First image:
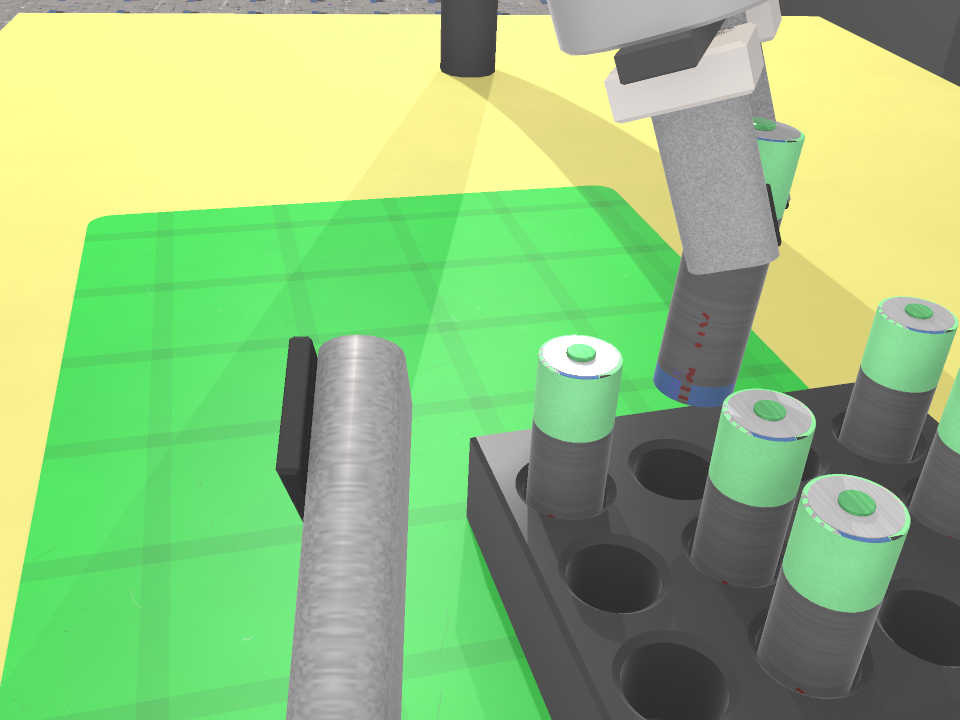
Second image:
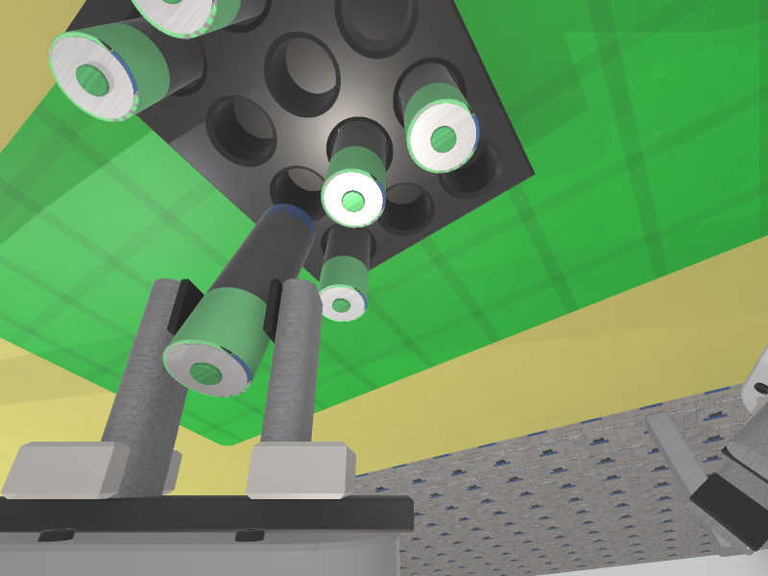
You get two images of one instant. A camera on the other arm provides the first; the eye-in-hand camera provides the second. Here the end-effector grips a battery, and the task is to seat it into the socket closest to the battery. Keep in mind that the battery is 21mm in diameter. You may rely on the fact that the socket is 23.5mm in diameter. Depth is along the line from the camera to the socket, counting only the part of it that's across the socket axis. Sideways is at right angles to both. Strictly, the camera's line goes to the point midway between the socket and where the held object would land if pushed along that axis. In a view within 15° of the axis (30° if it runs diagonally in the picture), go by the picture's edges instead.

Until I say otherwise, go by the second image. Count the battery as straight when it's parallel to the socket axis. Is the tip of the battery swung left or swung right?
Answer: It's swung right.
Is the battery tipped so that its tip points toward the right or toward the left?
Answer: Its tip points toward the right.
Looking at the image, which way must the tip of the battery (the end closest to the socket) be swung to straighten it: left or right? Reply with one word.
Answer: left
